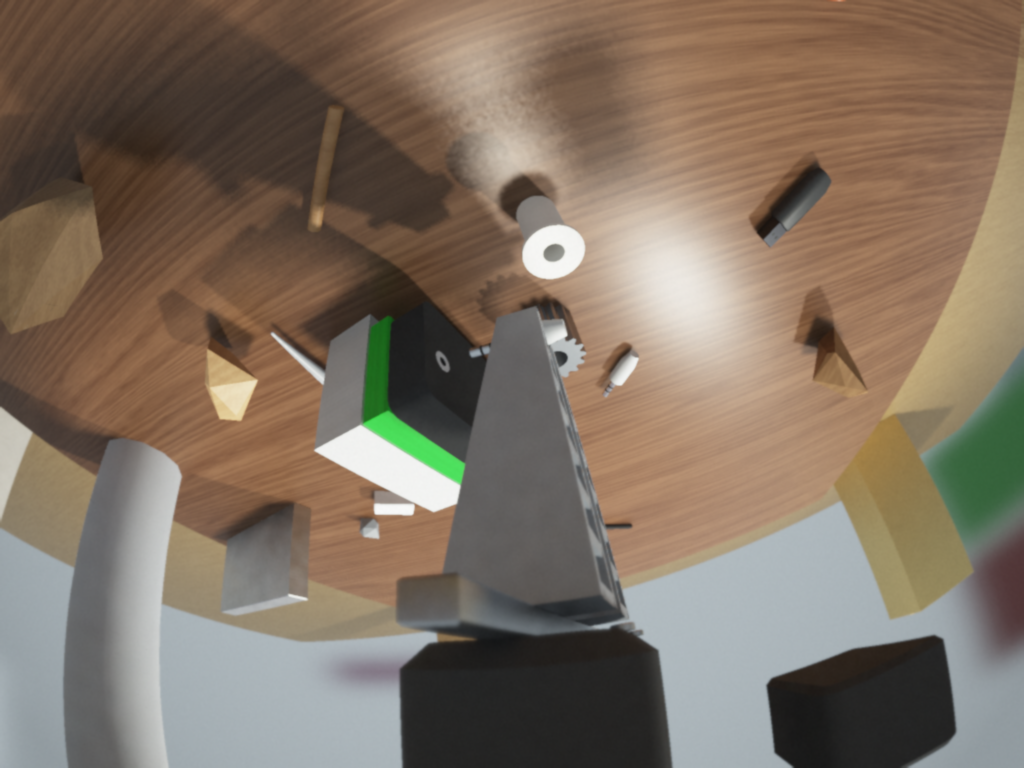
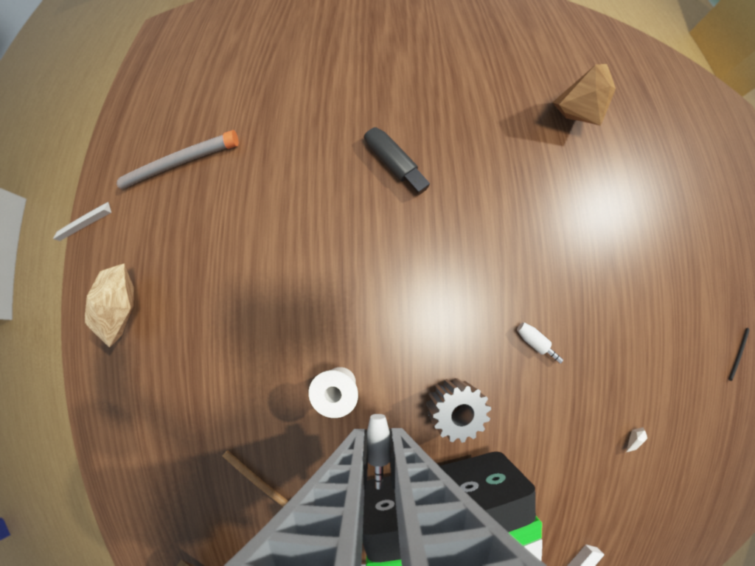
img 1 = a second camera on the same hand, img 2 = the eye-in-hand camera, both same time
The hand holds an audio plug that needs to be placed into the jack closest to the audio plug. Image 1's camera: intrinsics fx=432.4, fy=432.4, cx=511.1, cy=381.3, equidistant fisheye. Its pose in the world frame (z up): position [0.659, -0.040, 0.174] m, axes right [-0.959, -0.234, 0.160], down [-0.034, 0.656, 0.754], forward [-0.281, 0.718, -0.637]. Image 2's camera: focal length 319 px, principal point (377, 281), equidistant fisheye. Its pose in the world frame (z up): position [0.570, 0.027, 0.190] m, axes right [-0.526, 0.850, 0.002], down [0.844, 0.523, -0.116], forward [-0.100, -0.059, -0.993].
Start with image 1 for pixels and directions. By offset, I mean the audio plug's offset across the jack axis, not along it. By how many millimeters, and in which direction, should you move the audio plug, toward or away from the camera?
2.7 mm away from the camera

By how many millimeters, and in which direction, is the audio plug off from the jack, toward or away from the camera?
2.7 mm toward the camera

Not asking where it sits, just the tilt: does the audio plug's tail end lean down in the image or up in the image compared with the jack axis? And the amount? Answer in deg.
Down, 11°

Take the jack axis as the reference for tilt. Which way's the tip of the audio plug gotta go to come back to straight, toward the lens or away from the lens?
Away

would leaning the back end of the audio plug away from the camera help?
no
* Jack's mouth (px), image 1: (442, 361)
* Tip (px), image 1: (470, 353)
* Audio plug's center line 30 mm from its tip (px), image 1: (552, 330)
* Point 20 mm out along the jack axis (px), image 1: (489, 336)
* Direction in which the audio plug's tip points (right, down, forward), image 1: [-0.94, 0.25, 0.22]
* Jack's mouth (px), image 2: (384, 505)
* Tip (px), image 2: (379, 487)
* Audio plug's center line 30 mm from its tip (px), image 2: (378, 426)
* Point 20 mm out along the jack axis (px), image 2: (376, 468)
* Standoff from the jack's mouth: 11.8 mm
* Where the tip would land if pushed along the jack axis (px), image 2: (384, 509)
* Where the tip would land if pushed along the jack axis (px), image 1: (442, 368)

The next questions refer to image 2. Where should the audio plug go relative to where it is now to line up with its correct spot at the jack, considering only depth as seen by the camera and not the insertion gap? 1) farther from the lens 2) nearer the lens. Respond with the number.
1

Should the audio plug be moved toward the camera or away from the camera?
away from the camera

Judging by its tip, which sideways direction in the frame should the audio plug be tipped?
Right

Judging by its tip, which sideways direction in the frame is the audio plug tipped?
Left
